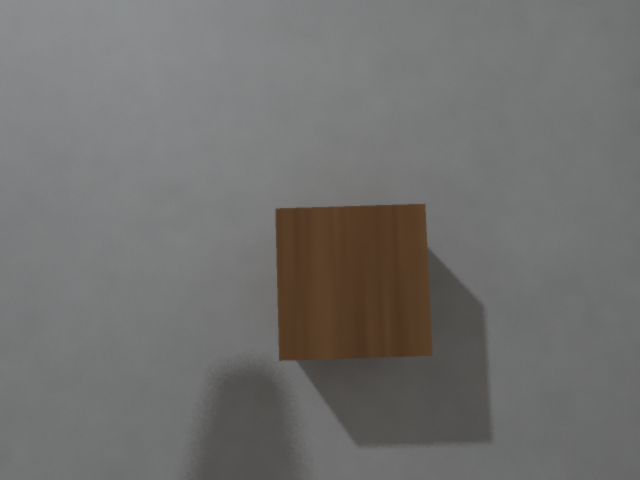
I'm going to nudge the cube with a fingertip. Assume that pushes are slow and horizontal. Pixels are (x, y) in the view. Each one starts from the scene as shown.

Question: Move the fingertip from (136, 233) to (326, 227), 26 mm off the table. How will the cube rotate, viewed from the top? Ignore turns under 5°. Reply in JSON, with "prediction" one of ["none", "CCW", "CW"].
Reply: {"prediction": "CW"}

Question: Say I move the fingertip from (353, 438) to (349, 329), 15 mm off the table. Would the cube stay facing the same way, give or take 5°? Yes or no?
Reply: Yes

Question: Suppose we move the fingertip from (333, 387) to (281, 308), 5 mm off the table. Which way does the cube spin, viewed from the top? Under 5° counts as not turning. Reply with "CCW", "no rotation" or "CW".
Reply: CW

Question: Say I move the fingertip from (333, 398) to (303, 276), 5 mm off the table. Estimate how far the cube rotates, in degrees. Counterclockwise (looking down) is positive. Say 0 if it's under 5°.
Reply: -43

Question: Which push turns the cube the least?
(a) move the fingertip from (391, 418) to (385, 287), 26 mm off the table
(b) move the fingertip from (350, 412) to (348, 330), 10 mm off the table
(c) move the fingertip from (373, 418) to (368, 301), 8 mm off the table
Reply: (b)
